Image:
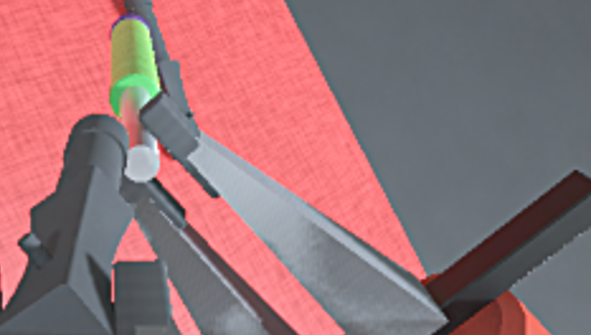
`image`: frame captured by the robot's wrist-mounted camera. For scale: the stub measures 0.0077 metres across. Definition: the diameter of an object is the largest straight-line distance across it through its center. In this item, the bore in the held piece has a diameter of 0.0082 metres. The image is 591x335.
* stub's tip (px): x=140, y=163
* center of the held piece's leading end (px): x=99, y=141
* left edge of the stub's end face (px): x=121, y=164
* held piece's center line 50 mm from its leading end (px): x=74, y=244
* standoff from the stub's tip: 0 mm
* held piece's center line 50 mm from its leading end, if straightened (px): x=92, y=245
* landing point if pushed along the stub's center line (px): x=99, y=140
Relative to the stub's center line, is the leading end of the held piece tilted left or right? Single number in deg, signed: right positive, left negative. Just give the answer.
+3
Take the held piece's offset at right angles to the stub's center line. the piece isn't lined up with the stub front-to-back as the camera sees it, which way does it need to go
back, away from the camera
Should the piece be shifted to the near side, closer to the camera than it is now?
No
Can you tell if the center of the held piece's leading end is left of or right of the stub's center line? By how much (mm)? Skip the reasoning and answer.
left, 8 mm
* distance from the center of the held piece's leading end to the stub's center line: 10 mm
